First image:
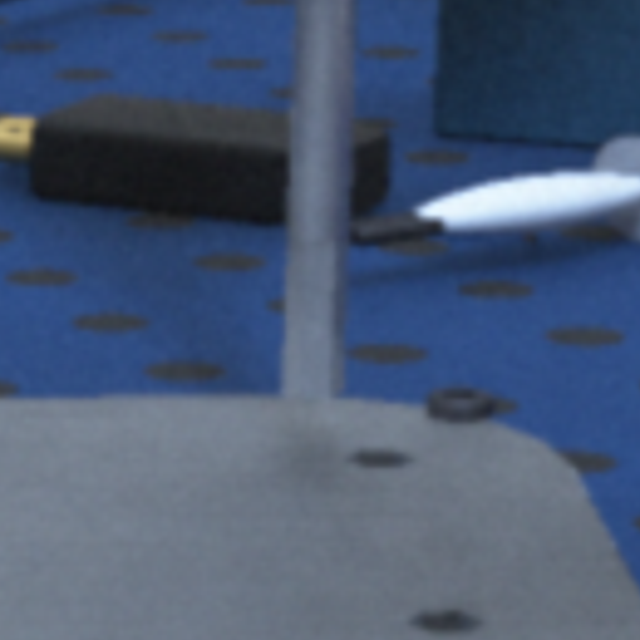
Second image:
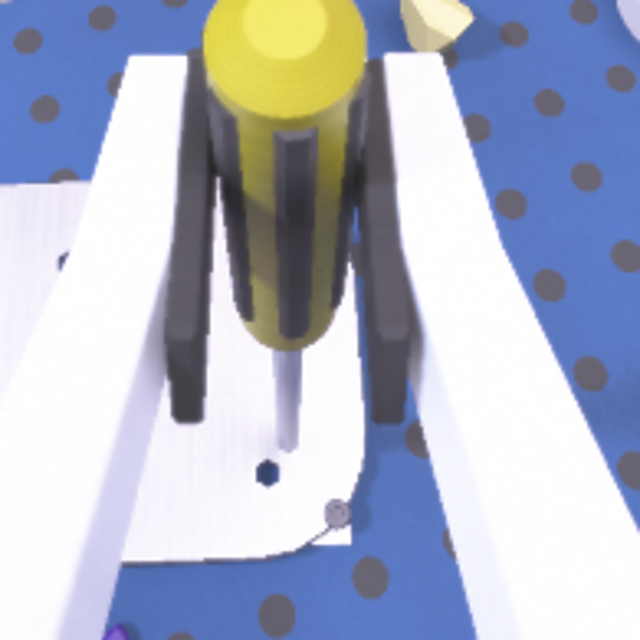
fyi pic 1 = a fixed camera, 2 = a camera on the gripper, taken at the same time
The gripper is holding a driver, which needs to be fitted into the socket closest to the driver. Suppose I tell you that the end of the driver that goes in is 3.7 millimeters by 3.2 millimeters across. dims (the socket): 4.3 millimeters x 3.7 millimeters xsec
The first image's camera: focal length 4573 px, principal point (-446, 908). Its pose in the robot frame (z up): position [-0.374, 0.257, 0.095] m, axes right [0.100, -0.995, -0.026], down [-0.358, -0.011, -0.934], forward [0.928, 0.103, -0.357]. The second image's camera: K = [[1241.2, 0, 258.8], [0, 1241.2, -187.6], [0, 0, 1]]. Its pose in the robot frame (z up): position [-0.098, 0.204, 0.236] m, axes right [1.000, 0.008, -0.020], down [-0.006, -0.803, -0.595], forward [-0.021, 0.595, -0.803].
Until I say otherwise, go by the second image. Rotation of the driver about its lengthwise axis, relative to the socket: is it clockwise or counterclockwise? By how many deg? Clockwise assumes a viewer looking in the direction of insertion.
Hard to tell from this view: somewhere between 26° clockwise and 7° counterclockwise. I'd look again from closer, or from another side.

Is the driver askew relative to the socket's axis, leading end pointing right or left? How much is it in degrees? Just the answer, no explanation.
0°

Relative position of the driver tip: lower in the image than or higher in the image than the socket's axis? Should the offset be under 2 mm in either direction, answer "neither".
higher

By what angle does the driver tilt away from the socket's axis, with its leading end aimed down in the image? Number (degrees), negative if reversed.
0

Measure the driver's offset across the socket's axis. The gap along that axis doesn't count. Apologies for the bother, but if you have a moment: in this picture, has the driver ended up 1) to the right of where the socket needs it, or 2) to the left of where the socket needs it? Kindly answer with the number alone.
1

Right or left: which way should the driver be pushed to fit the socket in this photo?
It should be pushed to the left.
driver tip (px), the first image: (312, 395)
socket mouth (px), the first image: (380, 459)
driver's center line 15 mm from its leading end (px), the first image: (321, 152)
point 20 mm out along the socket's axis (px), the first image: (393, 132)
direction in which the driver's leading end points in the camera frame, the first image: [0.03, 0.93, 0.36]
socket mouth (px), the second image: (268, 473)
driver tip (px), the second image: (288, 441)
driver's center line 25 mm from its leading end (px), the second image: (287, 407)
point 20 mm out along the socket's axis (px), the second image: (266, 449)
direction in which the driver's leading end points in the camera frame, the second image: [0.02, 0.60, 0.80]
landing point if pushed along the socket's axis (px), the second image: (288, 445)
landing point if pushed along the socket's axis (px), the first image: (311, 445)
